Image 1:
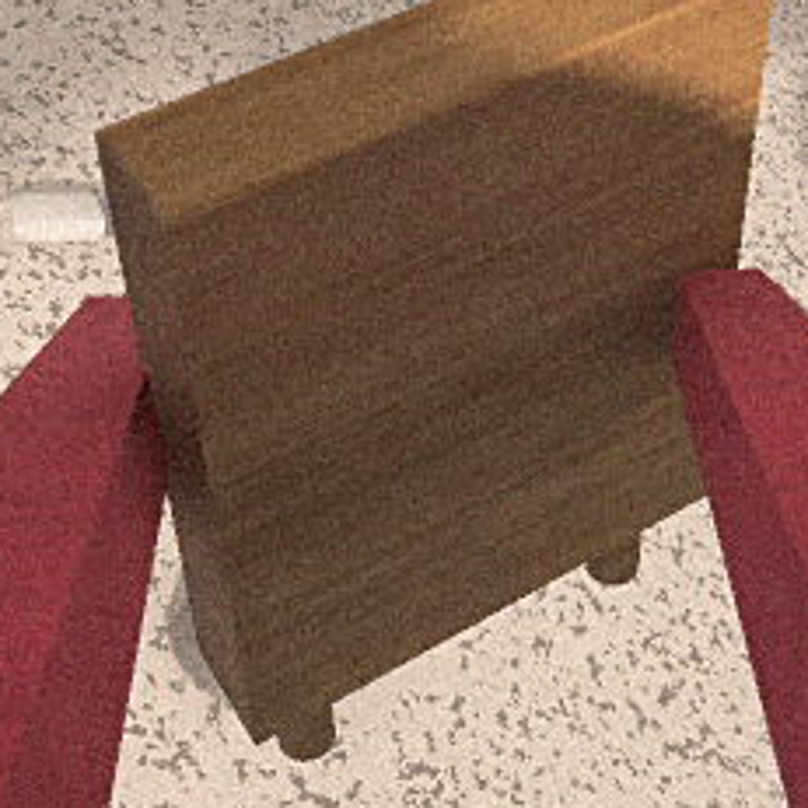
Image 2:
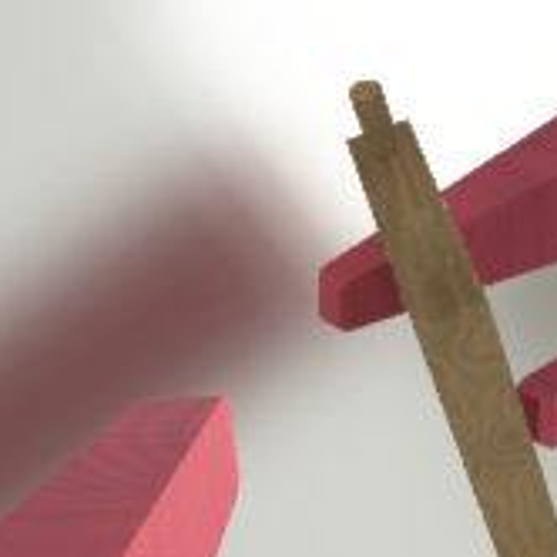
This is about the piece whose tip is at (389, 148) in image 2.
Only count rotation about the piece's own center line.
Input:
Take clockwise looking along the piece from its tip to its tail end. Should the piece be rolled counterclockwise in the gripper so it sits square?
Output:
yes
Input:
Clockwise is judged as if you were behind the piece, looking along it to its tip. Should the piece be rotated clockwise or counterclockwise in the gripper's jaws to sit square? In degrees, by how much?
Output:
clockwise, 30°
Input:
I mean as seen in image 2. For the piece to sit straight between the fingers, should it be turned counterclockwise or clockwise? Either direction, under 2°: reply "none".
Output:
counterclockwise
